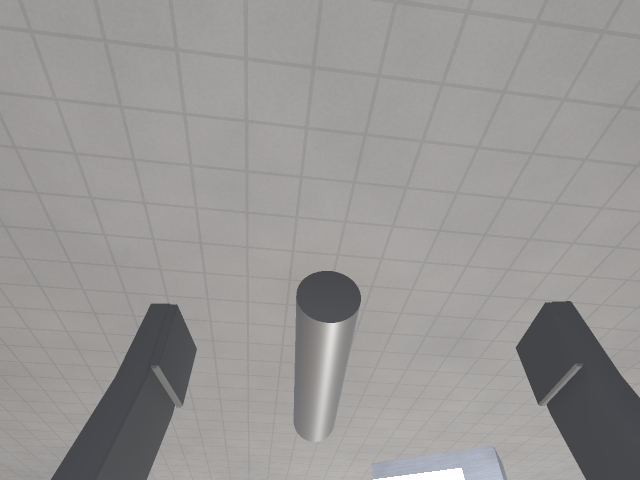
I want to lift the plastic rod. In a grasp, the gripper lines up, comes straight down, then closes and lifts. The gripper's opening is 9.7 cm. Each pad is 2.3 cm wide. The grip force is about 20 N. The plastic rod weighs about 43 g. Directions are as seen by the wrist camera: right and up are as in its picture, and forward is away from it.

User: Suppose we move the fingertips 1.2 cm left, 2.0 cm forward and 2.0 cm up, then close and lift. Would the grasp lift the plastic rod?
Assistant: No.

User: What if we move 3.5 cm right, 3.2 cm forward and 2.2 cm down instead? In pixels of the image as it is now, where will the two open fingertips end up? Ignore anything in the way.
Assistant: (312, 368) and (577, 367)

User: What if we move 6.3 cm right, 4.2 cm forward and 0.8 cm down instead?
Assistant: (383, 323) and (631, 321)

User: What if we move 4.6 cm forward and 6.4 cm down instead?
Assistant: (226, 460) and (467, 459)

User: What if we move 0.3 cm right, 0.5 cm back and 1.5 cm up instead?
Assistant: (195, 278) and (549, 276)
